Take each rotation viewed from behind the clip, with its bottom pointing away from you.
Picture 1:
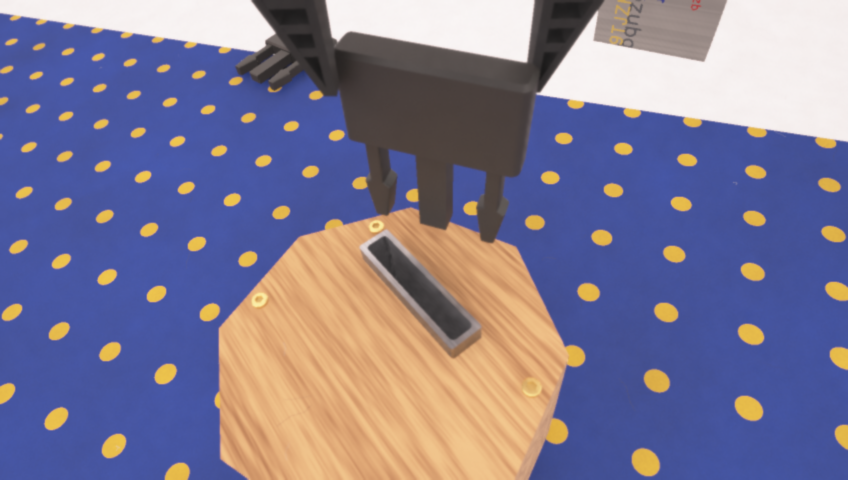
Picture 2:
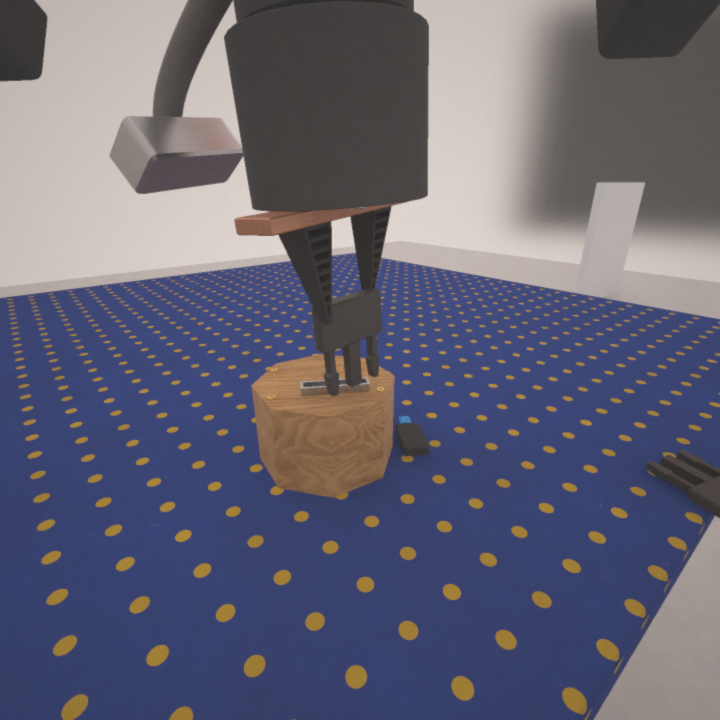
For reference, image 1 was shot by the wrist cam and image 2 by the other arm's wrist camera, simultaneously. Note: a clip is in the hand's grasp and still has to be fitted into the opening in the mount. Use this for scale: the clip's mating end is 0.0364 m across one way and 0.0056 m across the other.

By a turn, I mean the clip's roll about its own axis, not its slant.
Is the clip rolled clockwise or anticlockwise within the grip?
clockwise
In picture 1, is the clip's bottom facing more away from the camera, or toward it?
away
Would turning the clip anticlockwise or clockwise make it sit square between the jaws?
anticlockwise
